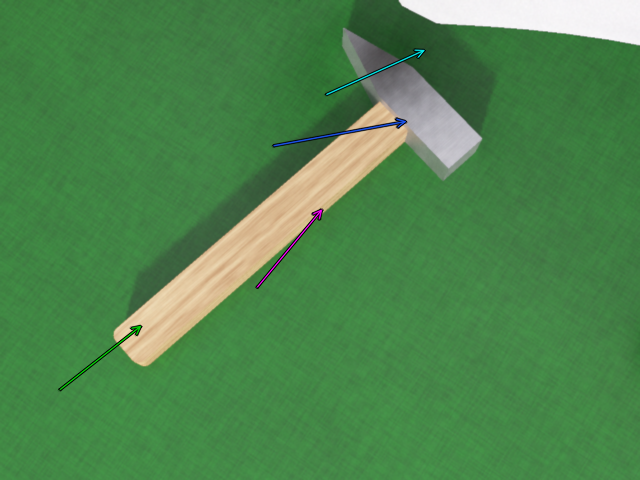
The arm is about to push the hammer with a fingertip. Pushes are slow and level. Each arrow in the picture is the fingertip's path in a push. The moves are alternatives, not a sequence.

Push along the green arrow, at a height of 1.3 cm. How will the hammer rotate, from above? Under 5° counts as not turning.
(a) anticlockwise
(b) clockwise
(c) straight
c

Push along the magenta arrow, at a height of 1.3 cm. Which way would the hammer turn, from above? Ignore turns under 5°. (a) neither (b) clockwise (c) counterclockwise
a
